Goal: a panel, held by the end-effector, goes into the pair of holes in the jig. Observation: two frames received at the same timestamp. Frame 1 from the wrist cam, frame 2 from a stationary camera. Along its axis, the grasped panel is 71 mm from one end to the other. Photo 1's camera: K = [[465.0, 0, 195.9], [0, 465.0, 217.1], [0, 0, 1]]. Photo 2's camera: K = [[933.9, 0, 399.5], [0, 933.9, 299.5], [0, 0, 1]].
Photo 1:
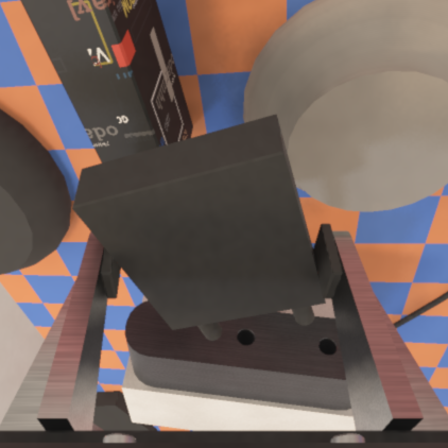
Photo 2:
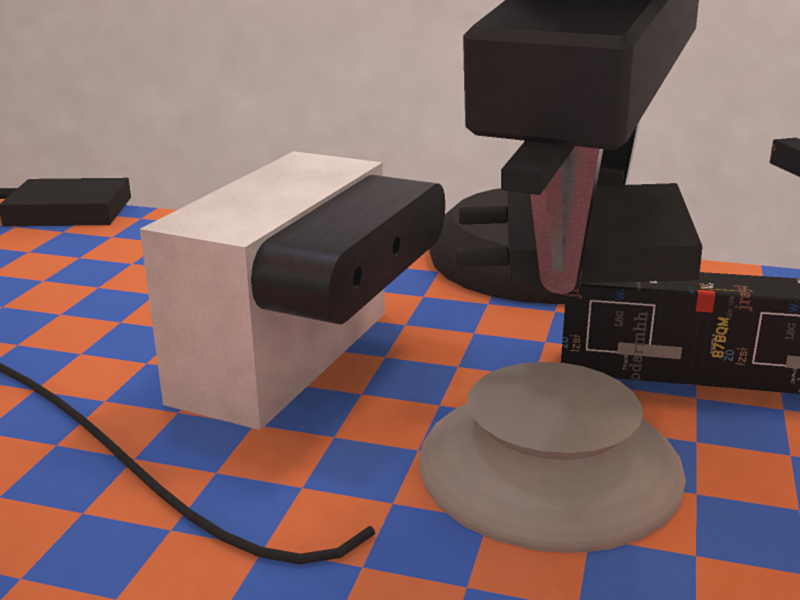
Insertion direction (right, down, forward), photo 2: [-0.91, -0.17, 0.38]

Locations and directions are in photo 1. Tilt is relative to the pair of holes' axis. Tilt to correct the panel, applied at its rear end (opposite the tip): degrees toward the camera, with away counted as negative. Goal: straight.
-8°

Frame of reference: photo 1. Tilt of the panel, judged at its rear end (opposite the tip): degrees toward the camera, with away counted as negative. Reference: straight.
8°
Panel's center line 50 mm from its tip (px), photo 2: (619, 231)

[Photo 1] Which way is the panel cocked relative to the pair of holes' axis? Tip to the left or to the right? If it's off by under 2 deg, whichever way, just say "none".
Right

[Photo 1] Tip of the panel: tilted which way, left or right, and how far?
18° to the right
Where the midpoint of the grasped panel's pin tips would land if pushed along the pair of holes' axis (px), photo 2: (393, 226)
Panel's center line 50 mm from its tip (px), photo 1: (205, 225)
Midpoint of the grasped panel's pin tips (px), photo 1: (258, 325)
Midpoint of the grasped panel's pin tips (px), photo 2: (457, 235)
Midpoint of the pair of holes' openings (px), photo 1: (286, 341)

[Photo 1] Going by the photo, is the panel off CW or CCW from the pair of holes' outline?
It's off 7° CCW.

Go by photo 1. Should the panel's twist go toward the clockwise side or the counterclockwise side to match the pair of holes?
clockwise
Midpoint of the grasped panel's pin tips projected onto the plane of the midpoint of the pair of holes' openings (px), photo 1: (251, 358)
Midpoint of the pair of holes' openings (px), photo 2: (378, 260)
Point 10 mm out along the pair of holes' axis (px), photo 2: (406, 265)

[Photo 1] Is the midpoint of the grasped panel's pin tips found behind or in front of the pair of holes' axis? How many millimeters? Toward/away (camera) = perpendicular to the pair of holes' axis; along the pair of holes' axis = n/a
In front, 9.8 mm

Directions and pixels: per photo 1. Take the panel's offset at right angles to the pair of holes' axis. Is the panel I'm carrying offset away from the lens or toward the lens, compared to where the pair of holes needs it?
It's offset toward the lens.
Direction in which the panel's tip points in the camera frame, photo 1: [0.33, 0.62, 0.71]
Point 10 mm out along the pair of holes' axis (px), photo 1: (290, 327)

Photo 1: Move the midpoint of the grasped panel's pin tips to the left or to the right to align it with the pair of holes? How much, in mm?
Right, 9.9 mm

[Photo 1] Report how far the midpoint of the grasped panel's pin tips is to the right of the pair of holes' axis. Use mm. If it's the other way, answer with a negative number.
-9.9
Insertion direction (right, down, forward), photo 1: [0.00, 0.67, 0.74]
